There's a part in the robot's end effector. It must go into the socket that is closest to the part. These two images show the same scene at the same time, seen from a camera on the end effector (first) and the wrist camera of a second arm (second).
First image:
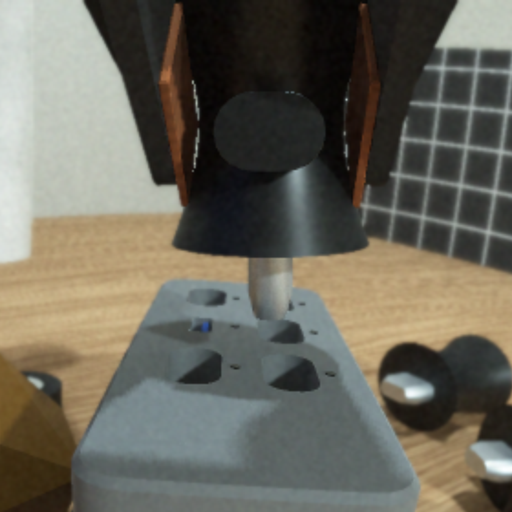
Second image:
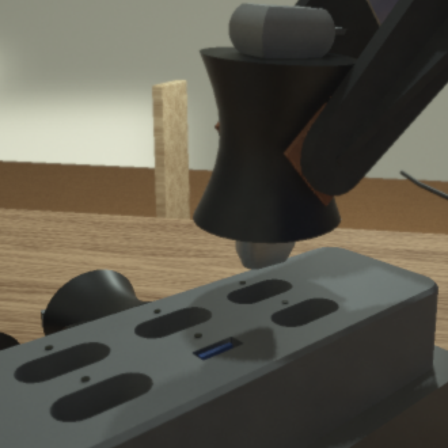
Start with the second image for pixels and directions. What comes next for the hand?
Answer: Swing the part's upper end 3.7 degrees left and 4.1 degrees away from the camera, pivoting on its bottom. Roll it 3.5 degrees counterclockwise, as seen from its upper end. Move the part 0.0013 m left and 0.0054 m away from the camera. Then push it straight in.
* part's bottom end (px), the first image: (270,311)
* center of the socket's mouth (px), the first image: (289,371)
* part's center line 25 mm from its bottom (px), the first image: (270,184)
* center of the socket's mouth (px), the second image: (260,291)
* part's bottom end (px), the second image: (264,261)
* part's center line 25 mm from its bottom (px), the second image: (271,179)
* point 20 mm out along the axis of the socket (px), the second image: (260,227)
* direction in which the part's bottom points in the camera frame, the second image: [-0.08, 0.95, 0.29]
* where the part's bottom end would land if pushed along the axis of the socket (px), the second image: (264,298)
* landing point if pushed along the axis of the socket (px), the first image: (264,365)
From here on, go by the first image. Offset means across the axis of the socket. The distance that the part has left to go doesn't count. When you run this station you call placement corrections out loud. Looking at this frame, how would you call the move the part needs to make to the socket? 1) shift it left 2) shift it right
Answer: 2
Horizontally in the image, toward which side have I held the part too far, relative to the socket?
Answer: The left.
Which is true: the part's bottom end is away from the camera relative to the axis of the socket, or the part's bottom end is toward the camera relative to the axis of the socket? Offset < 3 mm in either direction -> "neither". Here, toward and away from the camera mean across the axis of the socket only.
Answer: neither
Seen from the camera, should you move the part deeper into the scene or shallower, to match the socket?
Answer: Shallower
